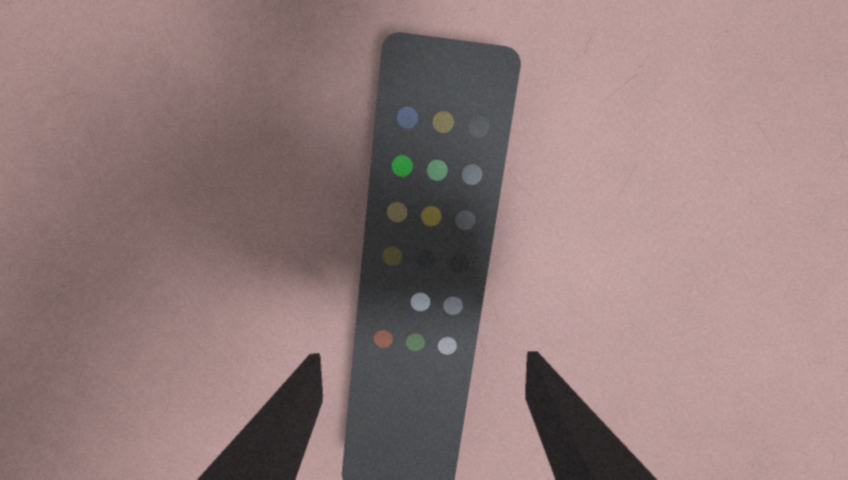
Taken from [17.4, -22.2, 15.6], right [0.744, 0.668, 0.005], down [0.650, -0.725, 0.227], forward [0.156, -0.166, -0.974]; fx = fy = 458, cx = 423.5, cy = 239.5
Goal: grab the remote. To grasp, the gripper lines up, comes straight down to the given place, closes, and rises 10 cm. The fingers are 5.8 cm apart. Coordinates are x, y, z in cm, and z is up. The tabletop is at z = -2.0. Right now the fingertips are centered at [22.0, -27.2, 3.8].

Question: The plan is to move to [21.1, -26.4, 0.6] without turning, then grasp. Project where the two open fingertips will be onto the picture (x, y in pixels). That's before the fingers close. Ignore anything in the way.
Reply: [336, 299] and [503, 297]

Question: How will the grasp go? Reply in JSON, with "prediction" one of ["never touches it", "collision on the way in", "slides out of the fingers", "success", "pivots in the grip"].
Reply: {"prediction": "never touches it"}

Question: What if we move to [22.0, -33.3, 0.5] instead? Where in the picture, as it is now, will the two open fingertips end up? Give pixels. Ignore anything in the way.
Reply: [237, 441] and [392, 439]

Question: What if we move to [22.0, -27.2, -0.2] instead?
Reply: [345, 320] and [502, 319]
